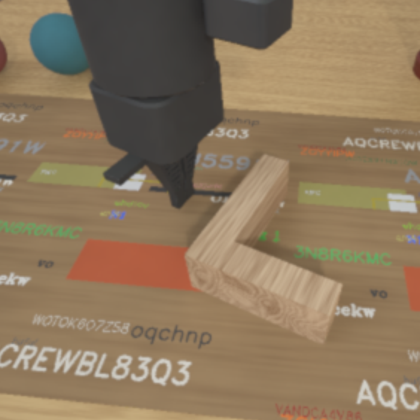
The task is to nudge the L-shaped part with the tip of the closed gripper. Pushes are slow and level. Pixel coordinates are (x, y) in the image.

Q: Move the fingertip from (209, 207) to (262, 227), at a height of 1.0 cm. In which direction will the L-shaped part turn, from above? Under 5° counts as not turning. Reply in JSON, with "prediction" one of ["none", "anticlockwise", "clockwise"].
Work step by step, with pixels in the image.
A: In the image, it goes mostly right.
The center of mass is at (255, 245). Projected to the push's height, it's at (256, 252).
The push's line passes above the center of mass.
Pushing right, above the center of mass, turns it clockwise.
Answer: {"prediction": "clockwise"}
